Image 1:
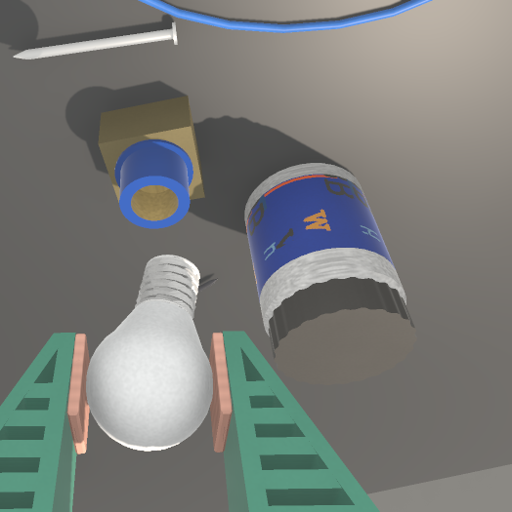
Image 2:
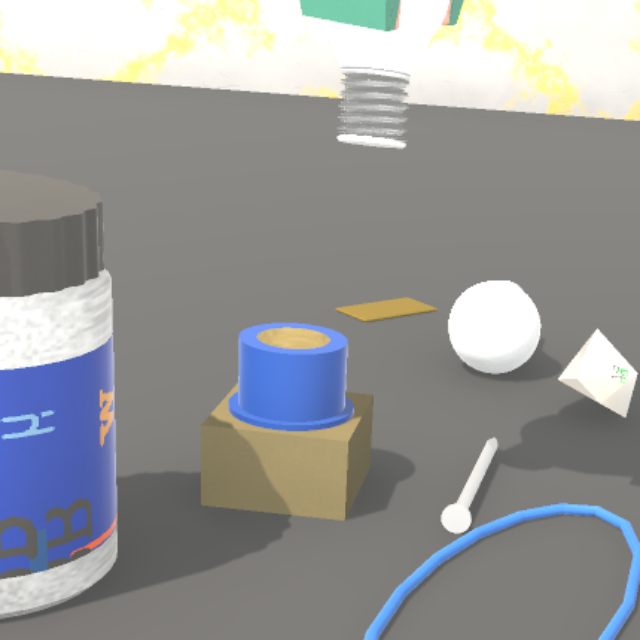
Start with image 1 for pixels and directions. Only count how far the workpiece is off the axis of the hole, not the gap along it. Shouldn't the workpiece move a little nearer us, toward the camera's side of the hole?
No
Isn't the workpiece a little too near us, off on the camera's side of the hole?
Yes
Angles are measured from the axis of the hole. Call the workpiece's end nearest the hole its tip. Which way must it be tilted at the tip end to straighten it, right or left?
left
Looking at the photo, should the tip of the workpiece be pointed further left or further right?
It should be pointed further left.
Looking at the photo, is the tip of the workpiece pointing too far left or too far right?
It's pointing too far right.
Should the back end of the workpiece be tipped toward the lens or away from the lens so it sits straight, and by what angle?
Toward the lens, 4°
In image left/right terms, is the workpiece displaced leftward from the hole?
No
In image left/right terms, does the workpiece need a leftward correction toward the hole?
Yes
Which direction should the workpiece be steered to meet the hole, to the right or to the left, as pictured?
It should be steered to the left.
